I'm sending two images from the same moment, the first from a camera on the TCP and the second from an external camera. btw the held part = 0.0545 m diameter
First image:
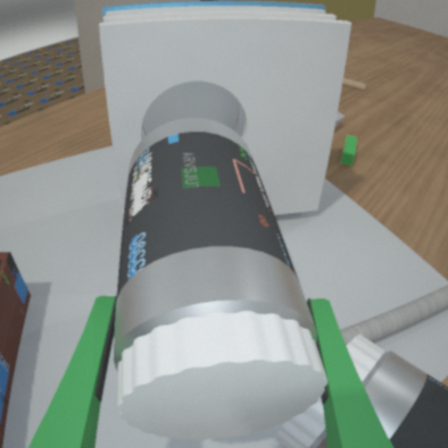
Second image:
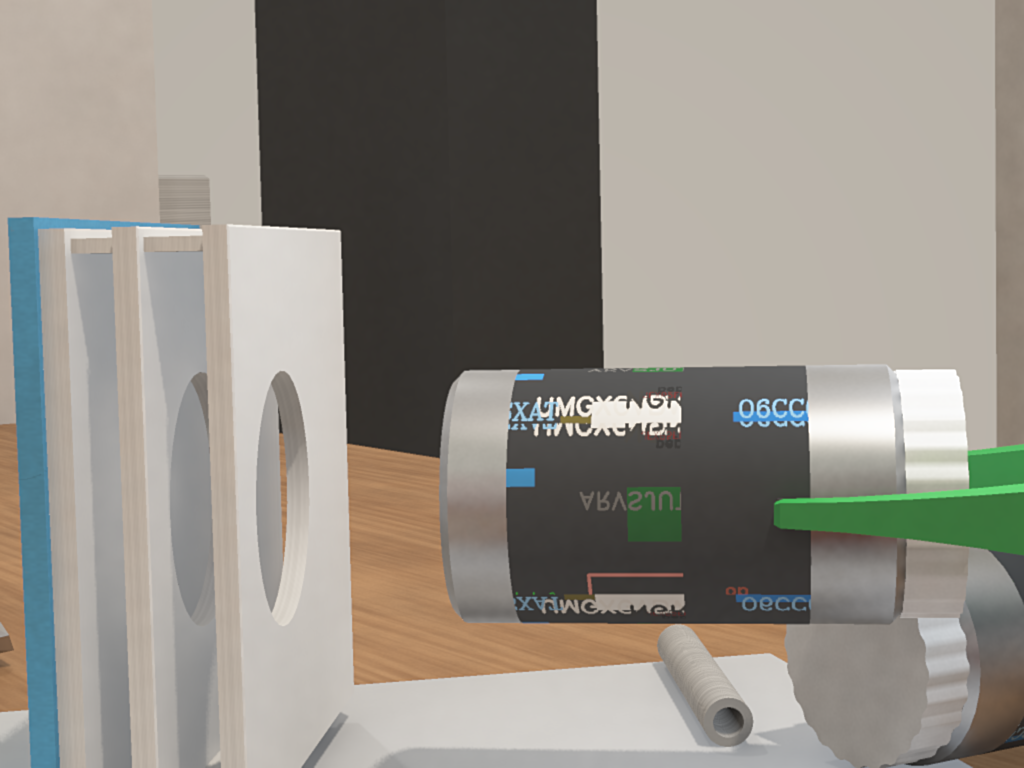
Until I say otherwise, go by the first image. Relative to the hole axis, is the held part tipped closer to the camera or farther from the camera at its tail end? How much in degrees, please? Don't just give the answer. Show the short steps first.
If it were straight, the held part would be seen about 34° from end-on
It's seen about 33° from end-on
Its tail end leans 34 - 33 = 1° closer to the camera, so its leading end points farther from the camera
Final answer: 1 degree closer

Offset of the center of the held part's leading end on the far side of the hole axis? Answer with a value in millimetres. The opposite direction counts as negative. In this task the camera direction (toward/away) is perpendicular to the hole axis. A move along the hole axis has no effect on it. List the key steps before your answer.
The first image: leading end at (191, 172), hole at (194, 131)
The second image: leading end at (459, 496), hole at (284, 497)
Let g be the gap along the axis, d the offset away from the first image's camera, and s the offset to the right in the first image
s ≈ -6.2 mm
In the first image it looks 16.8 mm out along the axis: 0.47 g + 0.88 d + 0.03 s = 16.8
In the second image it looks 37.6 mm out along the axis: 0.98 g + 0.07 d + 0.2 s = 37.6
Solving: g = 39.8 mm, d = -1.9 mm
Final answer: -1.9

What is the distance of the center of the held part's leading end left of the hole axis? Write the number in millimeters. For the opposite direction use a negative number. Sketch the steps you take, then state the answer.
Leading end at (191, 172), hole at (194, 131)
Gap along the axis ≈ 39.8 mm
Pushed straight in, it lands at (182, 131)
Its miss has a component of 11.8 px left
Scale that way ≈ 1.91 px/mm
Offset = 11.8 / 1.91 = 6.2 mm
Final answer: 6.2

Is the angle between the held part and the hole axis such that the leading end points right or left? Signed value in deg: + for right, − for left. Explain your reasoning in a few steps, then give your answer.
Leading end at (191, 172)
50 mm back along its center line: (202, 253)
If it were straight, that would be at (209, 253)
The difference has a component of 7.1 px left
At about 2.98 px/mm, that's 7.1 / 2.98 = 2.4 mm
Its tail end leans asin(2.4 / 50) = 3° that way, so its leading end points right
Final answer: 3
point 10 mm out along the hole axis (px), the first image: (197, 140)
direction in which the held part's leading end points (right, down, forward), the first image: [-0.13, -0.59, 0.79]
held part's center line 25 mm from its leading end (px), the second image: (574, 495)
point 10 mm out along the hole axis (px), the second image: (328, 497)
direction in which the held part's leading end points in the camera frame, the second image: [-0.99, 0.01, 0.13]
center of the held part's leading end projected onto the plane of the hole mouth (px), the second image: (278, 498)

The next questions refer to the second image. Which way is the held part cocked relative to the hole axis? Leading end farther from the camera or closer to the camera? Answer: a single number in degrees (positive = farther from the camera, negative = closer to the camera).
3

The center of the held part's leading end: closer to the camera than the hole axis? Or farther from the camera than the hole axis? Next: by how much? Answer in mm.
6.5 mm closer

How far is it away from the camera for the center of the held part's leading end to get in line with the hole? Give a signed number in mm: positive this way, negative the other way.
6.5
